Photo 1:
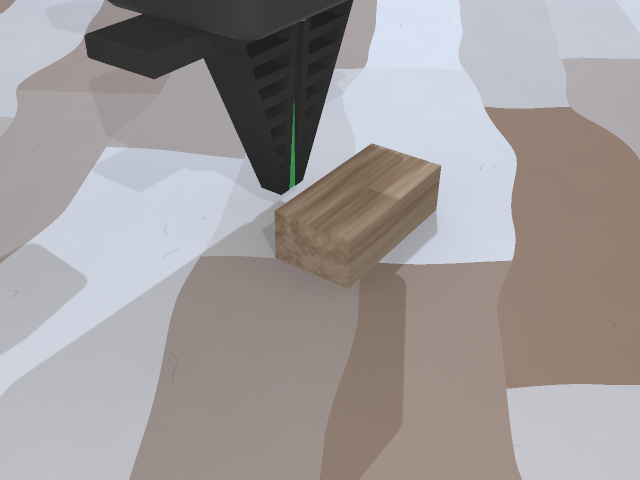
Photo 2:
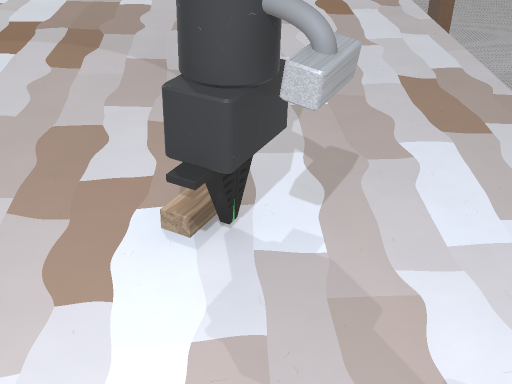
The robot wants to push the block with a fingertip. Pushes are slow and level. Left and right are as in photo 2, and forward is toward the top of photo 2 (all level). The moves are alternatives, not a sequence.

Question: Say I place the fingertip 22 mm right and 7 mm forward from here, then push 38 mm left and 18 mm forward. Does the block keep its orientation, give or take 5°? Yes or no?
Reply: No

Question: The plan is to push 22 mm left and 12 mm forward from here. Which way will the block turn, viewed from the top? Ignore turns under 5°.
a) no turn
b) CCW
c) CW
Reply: a

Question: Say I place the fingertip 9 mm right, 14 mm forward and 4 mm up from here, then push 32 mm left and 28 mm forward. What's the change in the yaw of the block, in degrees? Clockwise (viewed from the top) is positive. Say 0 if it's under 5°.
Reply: -43
